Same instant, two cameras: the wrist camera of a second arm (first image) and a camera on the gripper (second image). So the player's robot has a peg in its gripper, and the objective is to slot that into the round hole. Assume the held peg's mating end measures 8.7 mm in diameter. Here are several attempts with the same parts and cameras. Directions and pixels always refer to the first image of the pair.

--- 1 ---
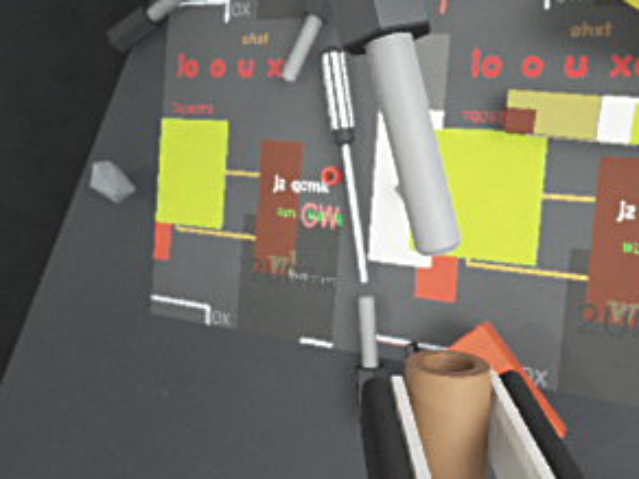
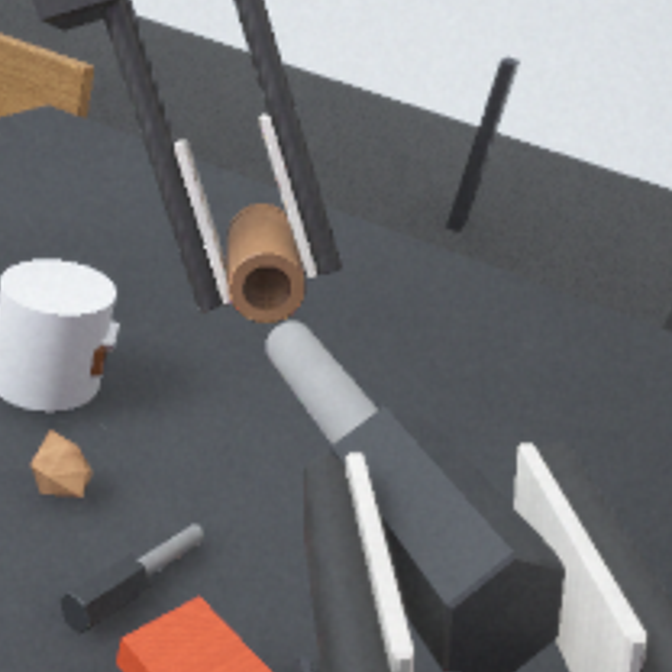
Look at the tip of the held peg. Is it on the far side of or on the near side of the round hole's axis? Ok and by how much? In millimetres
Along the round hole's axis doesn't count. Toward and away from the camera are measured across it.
1.8 mm to the far side
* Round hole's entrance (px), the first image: [448, 362]
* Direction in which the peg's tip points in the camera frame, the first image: [0.24, 0.97, 0.05]
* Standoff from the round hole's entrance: 19.9 mm

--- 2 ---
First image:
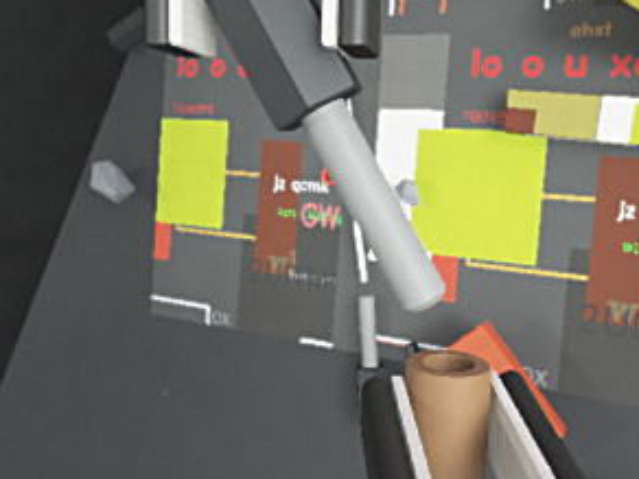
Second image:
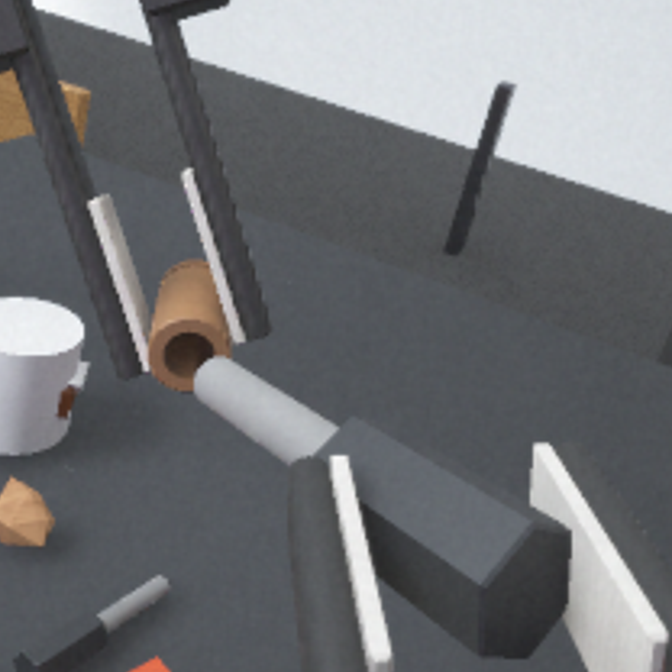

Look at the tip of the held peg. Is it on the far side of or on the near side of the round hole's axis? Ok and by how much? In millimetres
0.7 mm to the near side
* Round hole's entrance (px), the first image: [448, 362]
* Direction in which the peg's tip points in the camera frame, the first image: [0.48, 0.87, 0.06]
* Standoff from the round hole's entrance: 10.9 mm

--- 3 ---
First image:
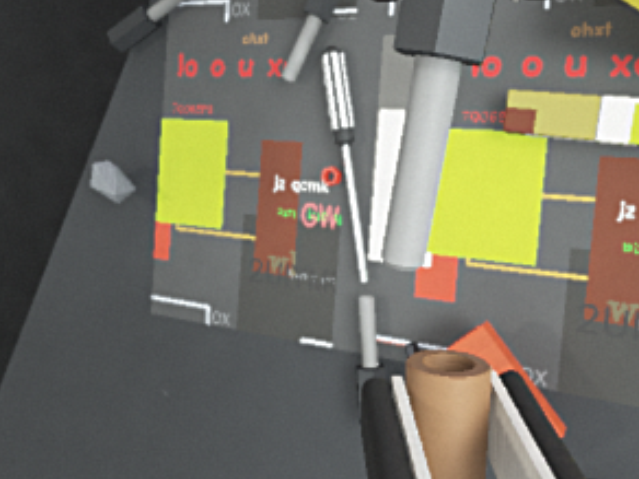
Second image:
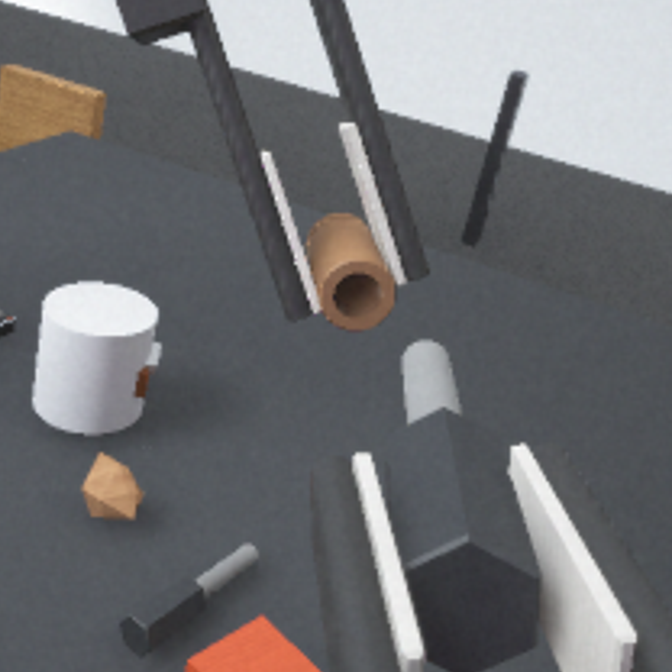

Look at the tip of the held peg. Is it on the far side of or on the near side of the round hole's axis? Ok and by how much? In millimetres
7.5 mm to the far side
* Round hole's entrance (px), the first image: [448, 362]
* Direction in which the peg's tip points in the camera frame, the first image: [-0.16, 0.96, 0.22]
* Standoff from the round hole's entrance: 16.0 mm

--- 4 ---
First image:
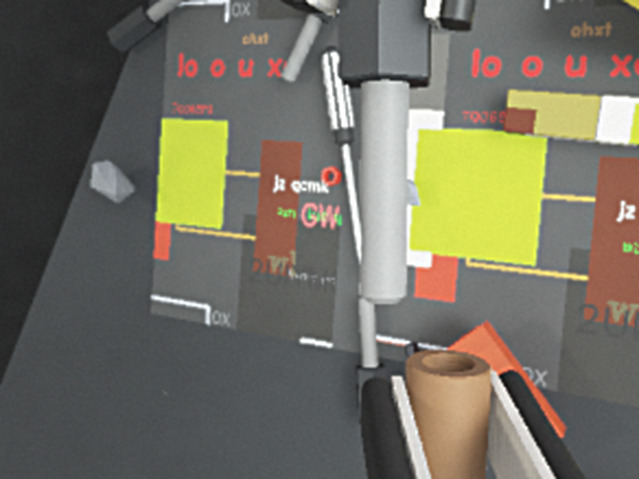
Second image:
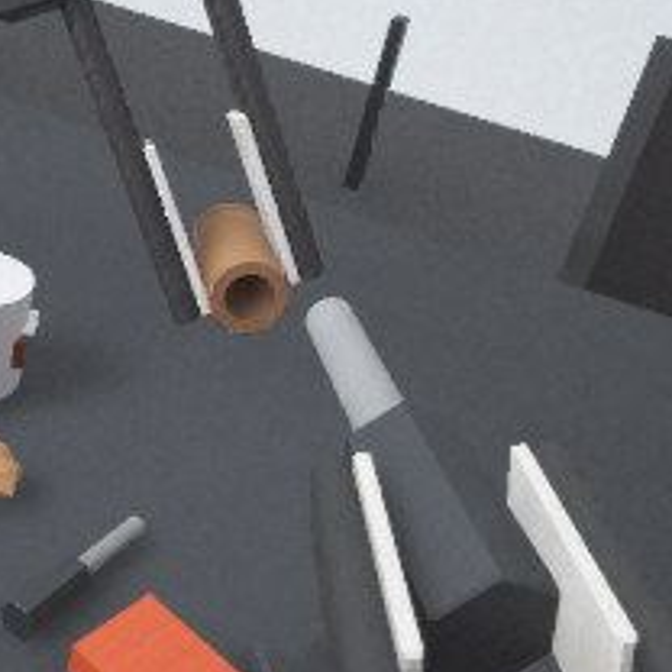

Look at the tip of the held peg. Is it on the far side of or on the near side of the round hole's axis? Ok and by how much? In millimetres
0.5 mm to the far side
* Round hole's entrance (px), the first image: [448, 362]
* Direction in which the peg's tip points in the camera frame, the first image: [-0.01, 1.00, 0.07]
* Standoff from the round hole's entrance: 10.7 mm
